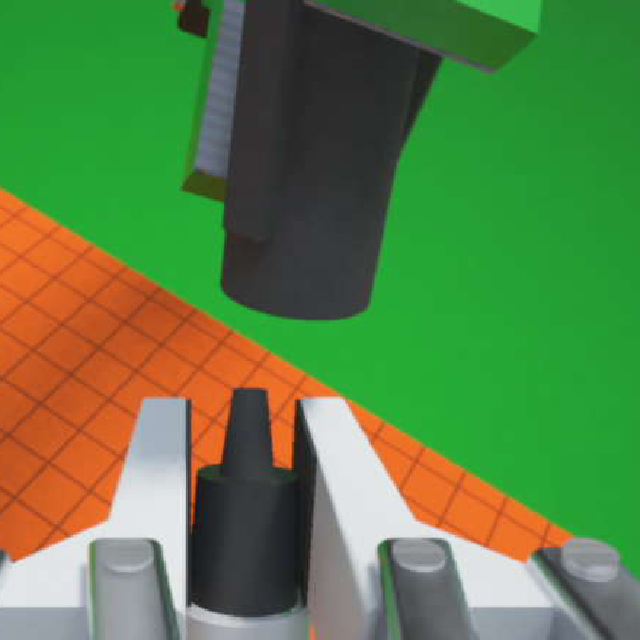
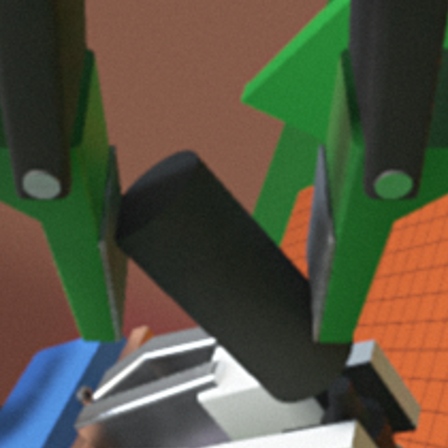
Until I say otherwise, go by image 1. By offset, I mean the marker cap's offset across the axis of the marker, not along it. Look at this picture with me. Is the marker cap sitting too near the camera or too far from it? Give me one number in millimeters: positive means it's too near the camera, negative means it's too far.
+1 mm
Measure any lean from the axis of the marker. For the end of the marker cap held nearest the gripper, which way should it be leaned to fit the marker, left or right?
left
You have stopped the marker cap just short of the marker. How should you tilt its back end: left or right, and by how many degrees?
Left, 5°
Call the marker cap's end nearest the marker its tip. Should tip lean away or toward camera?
toward
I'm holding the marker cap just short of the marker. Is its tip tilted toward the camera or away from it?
Away from the camera.
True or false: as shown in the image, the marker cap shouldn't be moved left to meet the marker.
False
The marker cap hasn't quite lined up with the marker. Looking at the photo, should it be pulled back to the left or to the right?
It should be pulled back to the left.
